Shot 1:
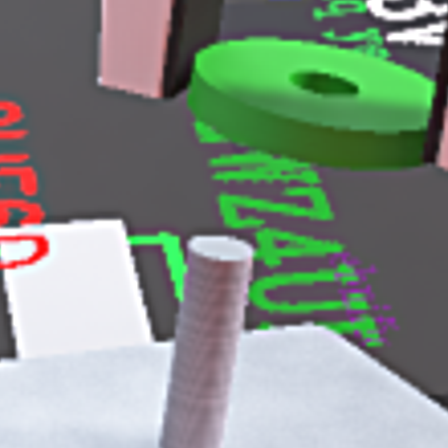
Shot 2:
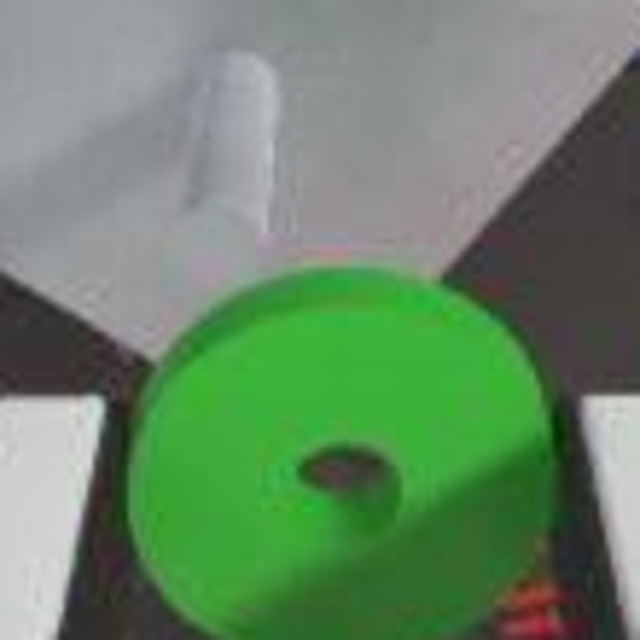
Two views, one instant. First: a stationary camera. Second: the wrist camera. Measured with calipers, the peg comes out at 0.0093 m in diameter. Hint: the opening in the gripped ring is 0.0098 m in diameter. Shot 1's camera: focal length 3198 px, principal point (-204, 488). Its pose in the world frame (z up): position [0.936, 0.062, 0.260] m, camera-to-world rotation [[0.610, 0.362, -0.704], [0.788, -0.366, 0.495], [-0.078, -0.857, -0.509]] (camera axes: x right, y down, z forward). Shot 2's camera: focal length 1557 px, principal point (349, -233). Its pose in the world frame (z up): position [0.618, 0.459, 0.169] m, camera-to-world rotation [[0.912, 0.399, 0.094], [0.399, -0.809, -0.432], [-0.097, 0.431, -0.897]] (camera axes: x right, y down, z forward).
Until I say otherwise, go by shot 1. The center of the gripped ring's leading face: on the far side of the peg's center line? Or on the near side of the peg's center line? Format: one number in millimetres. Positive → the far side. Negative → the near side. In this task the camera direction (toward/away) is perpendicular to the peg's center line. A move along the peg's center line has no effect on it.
-8
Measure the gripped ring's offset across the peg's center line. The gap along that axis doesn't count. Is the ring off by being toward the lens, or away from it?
Toward the lens, 8 mm.
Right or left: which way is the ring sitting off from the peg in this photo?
right
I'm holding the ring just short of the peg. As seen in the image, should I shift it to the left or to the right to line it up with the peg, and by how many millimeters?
To the left, 10 mm
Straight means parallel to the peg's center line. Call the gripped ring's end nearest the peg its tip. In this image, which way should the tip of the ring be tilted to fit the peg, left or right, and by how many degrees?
Right, 3 degrees
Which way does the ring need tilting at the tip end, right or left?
Right
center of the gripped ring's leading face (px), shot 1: (315, 123)
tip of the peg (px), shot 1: (221, 247)
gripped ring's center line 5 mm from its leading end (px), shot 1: (323, 88)
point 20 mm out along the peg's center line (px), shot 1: (241, 115)
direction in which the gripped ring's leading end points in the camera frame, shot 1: [-0.13, 0.89, 0.44]
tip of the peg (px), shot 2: (218, 246)
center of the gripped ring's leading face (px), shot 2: (340, 445)
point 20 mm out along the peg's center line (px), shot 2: (202, 383)
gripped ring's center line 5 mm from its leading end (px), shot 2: (343, 487)
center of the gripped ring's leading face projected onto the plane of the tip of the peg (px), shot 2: (340, 281)
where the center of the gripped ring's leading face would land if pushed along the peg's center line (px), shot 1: (290, 277)
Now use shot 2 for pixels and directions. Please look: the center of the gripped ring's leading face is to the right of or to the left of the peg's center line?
right
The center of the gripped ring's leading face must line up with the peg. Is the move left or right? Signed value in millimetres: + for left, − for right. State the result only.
12
